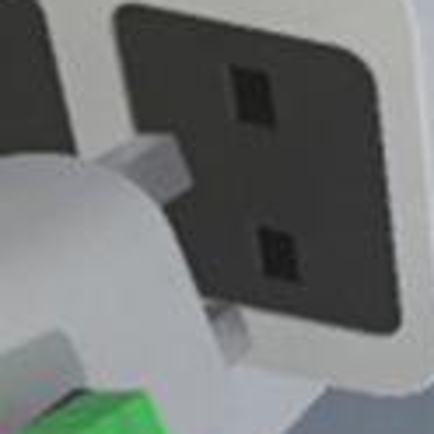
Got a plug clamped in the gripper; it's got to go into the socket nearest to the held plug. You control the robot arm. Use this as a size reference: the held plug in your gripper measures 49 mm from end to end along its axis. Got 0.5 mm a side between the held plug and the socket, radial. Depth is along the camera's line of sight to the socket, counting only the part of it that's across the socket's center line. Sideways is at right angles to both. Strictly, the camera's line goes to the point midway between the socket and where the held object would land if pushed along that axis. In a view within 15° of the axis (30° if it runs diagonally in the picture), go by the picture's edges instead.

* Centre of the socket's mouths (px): (263, 180)
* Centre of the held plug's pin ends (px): (201, 242)
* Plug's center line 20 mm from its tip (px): (80, 332)
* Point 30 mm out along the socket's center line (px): (59, 297)
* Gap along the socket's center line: 11 mm
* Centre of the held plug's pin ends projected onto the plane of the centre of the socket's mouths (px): (267, 203)
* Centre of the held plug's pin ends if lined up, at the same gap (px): (196, 218)
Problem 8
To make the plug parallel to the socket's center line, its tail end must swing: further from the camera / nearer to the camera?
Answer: Further
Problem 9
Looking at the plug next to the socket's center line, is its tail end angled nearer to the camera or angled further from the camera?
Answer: Nearer
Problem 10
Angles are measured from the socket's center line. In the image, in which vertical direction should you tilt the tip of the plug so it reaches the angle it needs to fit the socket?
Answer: Down
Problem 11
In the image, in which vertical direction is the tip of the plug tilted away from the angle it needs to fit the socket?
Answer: Up
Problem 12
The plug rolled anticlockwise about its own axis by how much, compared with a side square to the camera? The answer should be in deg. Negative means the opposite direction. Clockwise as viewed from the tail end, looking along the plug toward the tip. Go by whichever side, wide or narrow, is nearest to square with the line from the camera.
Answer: -33
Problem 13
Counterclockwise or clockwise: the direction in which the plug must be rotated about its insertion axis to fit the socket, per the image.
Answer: clockwise
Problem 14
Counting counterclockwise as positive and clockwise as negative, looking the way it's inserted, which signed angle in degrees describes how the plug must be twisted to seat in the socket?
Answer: -10°
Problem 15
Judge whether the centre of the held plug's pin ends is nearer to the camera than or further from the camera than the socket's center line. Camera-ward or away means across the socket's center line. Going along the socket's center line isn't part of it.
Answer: Further
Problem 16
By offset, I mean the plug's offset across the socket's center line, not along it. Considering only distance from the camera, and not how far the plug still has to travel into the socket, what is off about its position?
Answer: It is too far from the camera
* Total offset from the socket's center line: 3 mm
